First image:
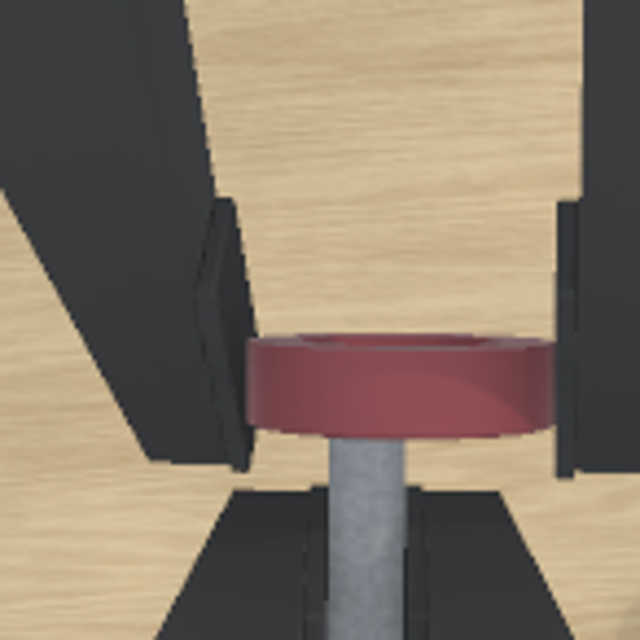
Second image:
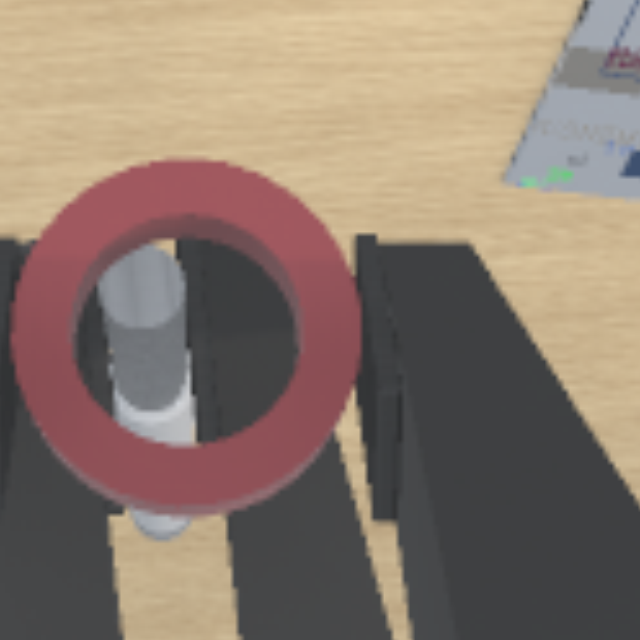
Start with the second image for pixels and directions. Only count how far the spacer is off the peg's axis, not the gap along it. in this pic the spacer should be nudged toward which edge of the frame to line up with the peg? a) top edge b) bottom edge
a
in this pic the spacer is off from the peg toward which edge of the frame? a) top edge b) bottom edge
b
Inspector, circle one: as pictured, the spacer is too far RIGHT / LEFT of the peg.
Right
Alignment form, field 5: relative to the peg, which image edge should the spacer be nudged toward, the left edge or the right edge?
Left edge
